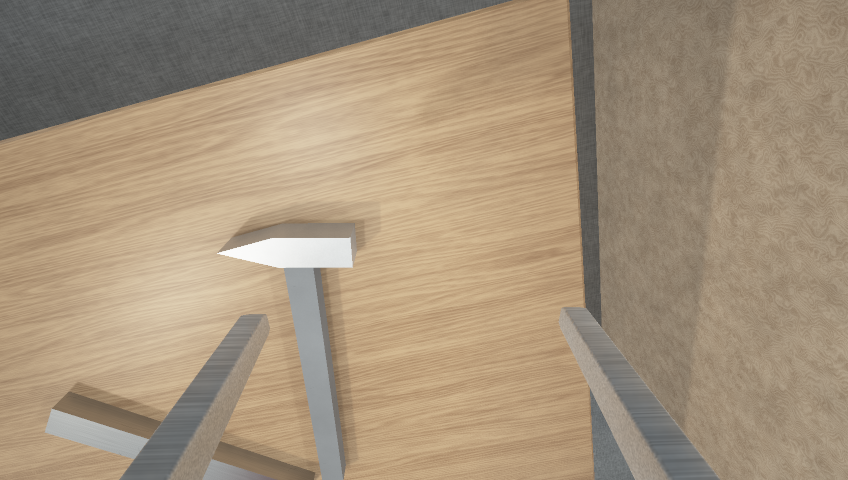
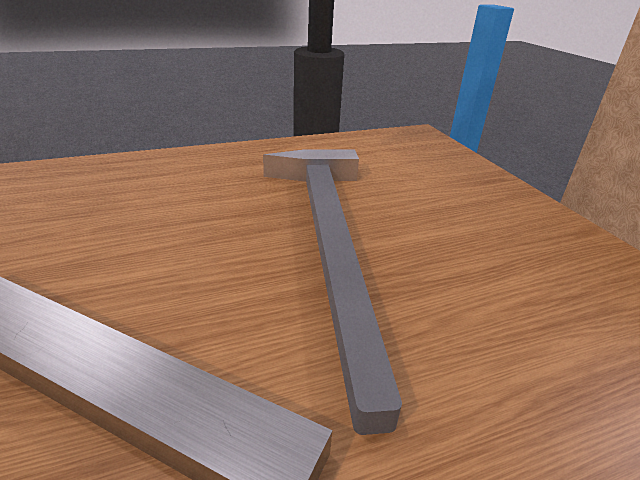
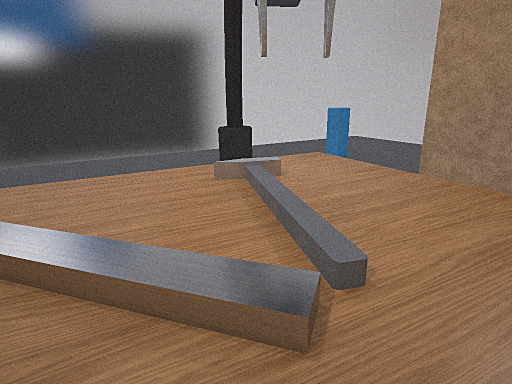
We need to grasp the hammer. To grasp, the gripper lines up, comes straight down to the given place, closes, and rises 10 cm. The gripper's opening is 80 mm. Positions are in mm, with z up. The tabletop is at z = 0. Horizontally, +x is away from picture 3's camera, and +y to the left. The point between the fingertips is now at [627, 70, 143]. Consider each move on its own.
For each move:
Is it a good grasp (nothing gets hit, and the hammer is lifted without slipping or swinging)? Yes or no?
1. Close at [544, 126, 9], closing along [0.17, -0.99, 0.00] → Yes
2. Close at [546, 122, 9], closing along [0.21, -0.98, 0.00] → Yes
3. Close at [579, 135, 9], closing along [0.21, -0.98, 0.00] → No
